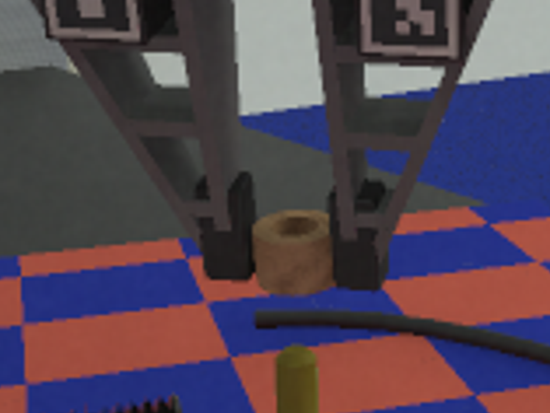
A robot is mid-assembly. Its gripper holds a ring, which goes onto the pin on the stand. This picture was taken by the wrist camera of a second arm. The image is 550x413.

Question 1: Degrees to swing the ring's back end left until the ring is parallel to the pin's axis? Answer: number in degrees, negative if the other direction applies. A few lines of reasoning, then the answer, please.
Leading end at [299, 278]
10 mm back along its center line: [294, 228]
If it were straight, that would be at [297, 226]
The difference has a component of 2.9 px left
At about 5.62 px/mm, that's 2.9 / 5.62 = 0.5 mm
Its back end leans asin(0.5 / 10) = 3° that way, so its leading end points right
Answer: -3
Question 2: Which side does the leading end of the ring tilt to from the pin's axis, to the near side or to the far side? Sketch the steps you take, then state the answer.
If it were straight, the ring would be seen about 69° from end-on
It's seen about 65° from end-on
Its back end leans 69 - 65 = 4° to the near side, so its leading end points to the far side
Answer: Far side
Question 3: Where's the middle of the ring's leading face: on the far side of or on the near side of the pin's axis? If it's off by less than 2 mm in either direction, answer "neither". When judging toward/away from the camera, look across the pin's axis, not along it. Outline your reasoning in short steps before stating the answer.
Leading end at [299, 278], pin at [295, 349]
Gap along the axis ≈ 12.6 mm
Pushed straight on, it lands at [300, 342]
Its miss has a component of 7.3 px to the far side
Scale that way ≈ 2.16 px/mm
Offset = 7.3 / 2.16 = 3.4 mm
Answer: Far side
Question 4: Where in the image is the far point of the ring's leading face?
[298, 261]
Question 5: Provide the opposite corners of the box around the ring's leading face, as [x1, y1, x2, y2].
[257, 260, 340, 297]
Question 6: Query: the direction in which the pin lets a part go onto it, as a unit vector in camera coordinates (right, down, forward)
[-0.02, 0.94, 0.34]
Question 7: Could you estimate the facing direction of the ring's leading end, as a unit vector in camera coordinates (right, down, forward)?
[0.02, 0.91, 0.42]
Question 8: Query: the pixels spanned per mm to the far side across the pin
2.2
